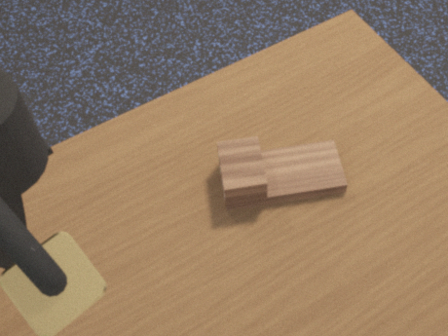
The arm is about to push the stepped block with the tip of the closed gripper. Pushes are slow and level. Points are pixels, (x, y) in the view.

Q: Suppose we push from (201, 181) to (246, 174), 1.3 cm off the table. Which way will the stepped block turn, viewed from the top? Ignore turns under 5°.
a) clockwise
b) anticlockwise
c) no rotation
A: c
